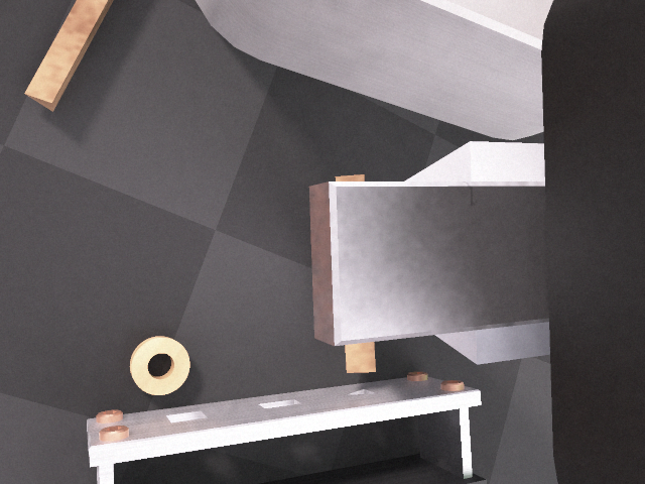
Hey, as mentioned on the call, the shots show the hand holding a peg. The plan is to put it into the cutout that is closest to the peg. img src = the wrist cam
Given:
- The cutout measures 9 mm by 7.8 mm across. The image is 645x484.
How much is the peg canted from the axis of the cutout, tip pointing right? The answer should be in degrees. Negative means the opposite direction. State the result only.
0.3
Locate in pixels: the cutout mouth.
[362, 392]
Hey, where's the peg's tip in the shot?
[361, 371]
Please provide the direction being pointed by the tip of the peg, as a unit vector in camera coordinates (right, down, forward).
[0.06, 1.00, -0.05]
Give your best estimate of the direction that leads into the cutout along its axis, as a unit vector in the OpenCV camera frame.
[0.05, 1.00, -0.05]
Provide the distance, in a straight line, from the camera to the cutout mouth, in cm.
18.1 cm
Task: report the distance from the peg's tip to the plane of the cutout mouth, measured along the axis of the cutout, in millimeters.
6.2
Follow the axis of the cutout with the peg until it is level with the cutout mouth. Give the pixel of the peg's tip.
[362, 392]
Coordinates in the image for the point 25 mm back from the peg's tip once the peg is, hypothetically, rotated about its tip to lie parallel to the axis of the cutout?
[357, 284]
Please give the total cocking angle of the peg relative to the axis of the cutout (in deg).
0.3
